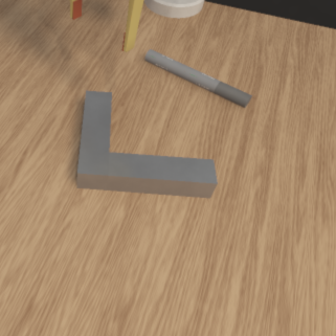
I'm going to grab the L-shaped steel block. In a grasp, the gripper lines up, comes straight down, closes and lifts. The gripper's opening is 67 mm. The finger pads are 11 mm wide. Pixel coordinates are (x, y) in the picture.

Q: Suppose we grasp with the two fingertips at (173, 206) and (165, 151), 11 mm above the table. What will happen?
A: It swings in the fingers, since they grip too far from its center of mass.
